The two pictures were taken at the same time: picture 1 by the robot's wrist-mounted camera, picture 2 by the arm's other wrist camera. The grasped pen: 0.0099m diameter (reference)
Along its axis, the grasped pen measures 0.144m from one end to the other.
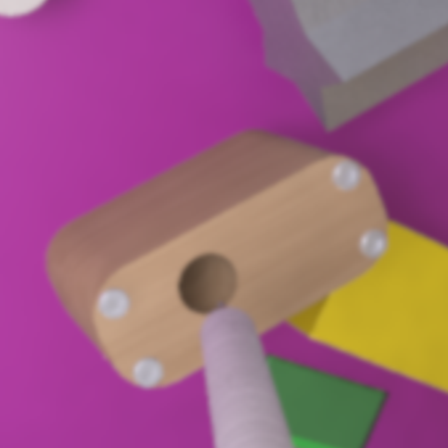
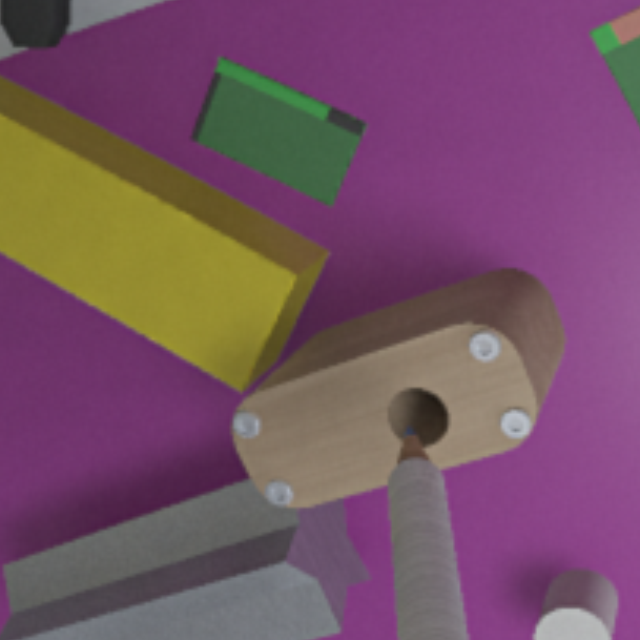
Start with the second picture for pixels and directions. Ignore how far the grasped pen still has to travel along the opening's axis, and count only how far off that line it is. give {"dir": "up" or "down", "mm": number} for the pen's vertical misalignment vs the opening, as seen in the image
{"dir": "up", "mm": 1.8}
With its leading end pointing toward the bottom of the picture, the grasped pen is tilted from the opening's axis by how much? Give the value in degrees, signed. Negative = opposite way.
-3
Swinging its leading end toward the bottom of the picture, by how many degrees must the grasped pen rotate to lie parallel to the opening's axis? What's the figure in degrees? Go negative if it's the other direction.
3
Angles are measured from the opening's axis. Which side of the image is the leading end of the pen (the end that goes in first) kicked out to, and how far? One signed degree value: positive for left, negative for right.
18°
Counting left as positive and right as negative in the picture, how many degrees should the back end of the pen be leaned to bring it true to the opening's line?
18°
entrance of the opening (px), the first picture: (208,284)
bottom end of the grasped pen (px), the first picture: (221,305)
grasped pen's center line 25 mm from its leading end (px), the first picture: (229,339)
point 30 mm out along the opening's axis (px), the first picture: (265,325)
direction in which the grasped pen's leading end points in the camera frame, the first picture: [0.00, -0.15, 0.99]
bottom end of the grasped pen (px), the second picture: (409,428)
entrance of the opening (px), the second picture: (418,417)
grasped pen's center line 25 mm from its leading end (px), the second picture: (416,492)
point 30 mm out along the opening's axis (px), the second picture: (376,480)
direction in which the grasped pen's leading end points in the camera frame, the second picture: [0.00, -0.52, 0.85]
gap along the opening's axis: 9.8 mm
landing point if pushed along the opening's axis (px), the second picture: (421,410)
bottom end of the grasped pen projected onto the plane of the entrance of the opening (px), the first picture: (204,292)
